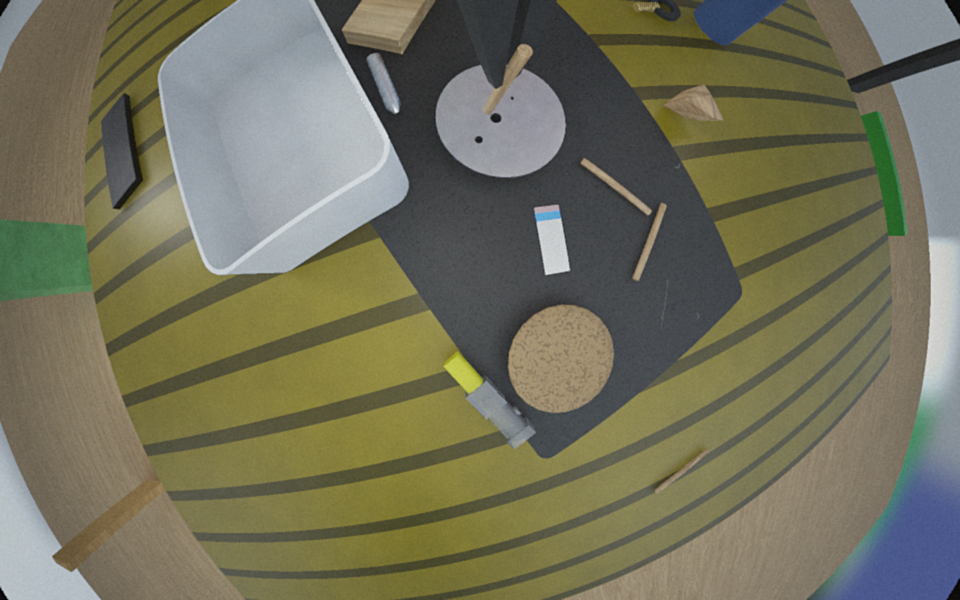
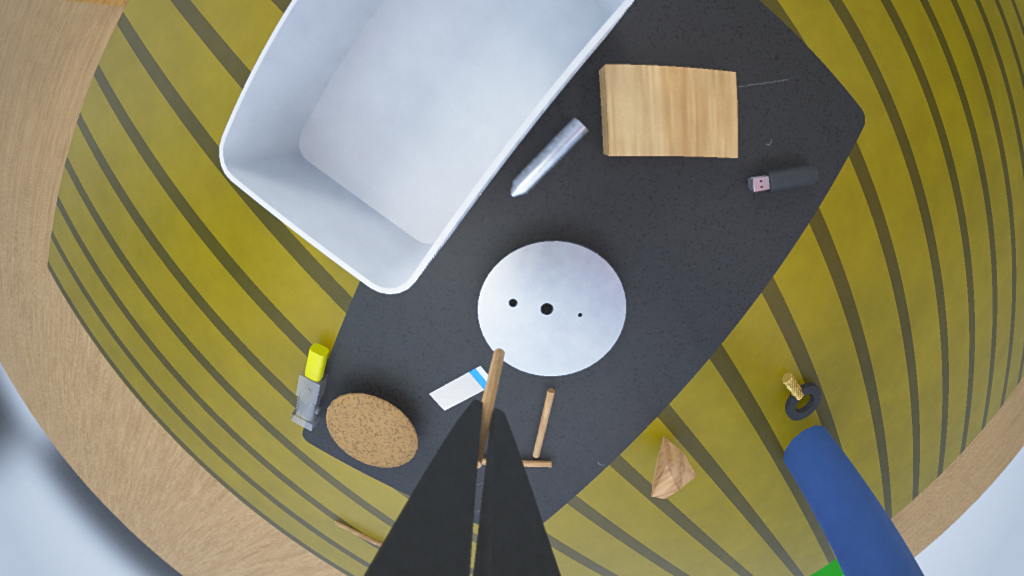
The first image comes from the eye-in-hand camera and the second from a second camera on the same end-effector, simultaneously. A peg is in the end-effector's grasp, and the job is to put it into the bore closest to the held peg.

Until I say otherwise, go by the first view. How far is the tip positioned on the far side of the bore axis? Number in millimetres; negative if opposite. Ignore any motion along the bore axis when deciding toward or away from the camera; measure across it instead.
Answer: -4.1

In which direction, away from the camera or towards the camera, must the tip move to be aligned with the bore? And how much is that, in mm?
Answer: Away, 4.1 mm

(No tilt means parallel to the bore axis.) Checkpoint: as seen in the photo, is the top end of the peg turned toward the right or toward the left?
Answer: right

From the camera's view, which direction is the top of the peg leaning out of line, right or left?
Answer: Right

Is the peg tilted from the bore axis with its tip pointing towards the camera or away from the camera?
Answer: Away
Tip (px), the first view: [487, 110]
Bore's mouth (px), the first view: [478, 139]
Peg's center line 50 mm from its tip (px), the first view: [513, 68]
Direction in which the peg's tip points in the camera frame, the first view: [-0.16, -0.20, 0.97]
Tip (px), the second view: [499, 352]
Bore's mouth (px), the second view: [513, 302]
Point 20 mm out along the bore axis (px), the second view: [511, 317]
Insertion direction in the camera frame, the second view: [0.05, -0.37, 0.93]
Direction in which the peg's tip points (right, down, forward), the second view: [0.11, -0.48, 0.87]
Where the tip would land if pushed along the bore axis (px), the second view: [506, 306]
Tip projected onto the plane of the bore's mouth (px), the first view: [479, 145]
